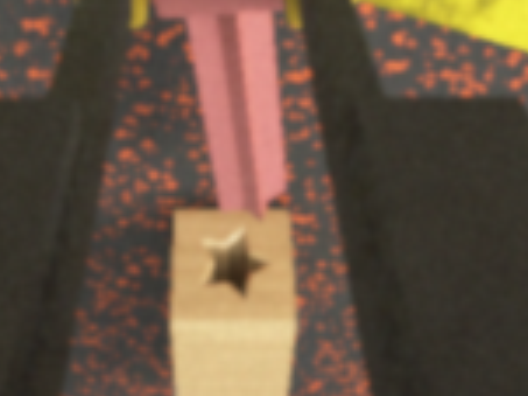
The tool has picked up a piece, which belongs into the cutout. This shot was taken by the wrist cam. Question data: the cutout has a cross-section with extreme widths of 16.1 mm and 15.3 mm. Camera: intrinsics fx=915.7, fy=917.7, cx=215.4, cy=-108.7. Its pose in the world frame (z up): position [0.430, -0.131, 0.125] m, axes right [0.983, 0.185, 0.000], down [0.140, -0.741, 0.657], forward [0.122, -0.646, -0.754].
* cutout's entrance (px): [232, 262]
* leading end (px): [250, 191]
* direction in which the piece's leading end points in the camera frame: [0.10, 0.75, 0.66]
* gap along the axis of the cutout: 3.2 cm
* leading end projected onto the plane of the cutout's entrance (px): [246, 263]
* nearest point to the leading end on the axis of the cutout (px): [234, 190]
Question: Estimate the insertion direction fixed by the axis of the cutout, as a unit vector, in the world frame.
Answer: [0.19, -0.98, 0.00]
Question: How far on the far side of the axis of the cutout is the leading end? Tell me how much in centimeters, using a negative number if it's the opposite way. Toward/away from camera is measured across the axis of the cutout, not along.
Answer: 0.0
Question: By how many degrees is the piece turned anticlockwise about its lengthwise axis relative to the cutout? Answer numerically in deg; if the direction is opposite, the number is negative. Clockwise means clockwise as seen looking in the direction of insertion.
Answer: 0
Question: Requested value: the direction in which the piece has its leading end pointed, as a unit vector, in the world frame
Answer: [0.28, -0.96, -0.01]
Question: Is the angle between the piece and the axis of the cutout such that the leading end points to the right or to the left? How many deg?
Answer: 5° right
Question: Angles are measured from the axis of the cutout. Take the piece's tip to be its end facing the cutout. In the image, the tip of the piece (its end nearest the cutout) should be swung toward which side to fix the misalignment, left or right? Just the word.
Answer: left
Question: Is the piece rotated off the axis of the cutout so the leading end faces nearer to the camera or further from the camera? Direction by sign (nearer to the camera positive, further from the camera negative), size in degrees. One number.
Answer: -1
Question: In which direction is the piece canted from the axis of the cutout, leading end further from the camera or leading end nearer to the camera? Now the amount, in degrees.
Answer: 1° further
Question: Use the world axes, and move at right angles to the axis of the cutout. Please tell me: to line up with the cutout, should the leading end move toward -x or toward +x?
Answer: -x
